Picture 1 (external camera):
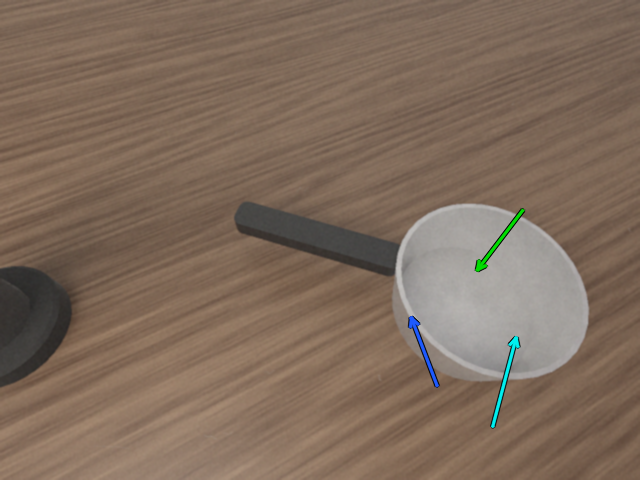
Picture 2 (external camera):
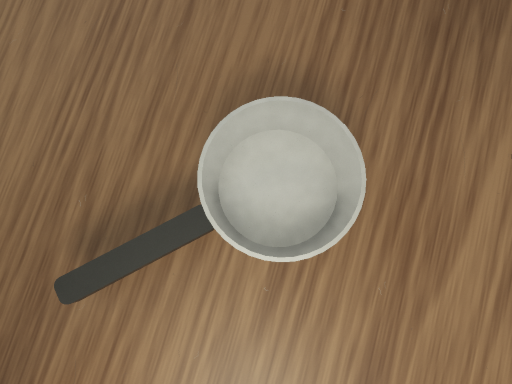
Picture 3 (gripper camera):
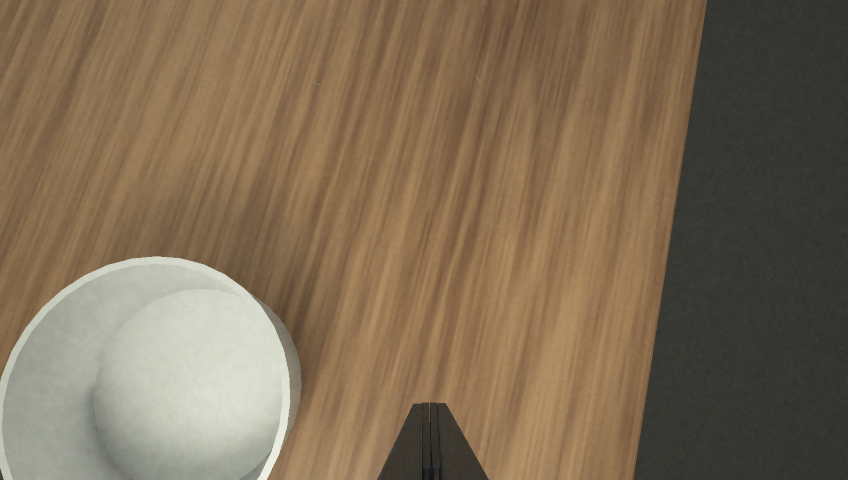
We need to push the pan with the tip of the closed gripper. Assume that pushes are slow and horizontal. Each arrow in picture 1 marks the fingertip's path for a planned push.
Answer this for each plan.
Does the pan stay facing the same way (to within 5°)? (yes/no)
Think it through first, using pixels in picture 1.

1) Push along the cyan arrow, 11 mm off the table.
Center of mass: [459, 294]
Path: [492, 426] to [516, 337]
Looking along the push, its line passes 51 mm right of the center of mass.
Pushing on the right turns it counterclockwise.
Answer: no
